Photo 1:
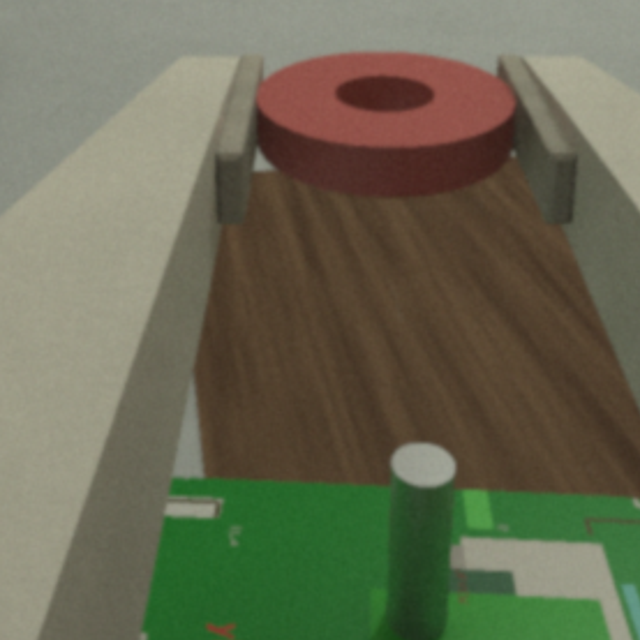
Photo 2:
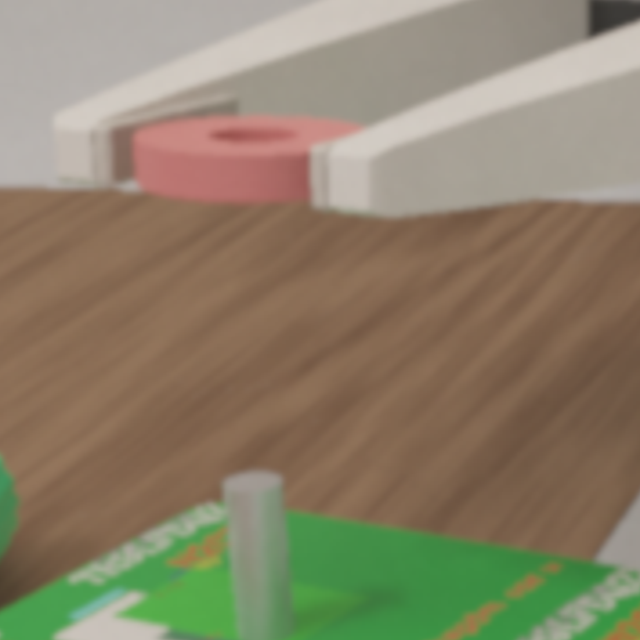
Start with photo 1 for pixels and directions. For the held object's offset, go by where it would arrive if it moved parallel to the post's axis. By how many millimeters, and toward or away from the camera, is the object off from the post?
1.2 mm away from the camera.
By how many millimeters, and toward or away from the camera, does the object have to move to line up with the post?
1.2 mm toward the camera.
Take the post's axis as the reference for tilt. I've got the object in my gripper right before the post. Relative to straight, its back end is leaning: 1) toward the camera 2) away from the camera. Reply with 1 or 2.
1
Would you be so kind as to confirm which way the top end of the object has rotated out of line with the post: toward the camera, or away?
Toward
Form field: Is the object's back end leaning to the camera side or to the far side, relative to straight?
The back end leans 4° to the camera side.
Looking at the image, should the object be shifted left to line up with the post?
No
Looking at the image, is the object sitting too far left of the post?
Yes
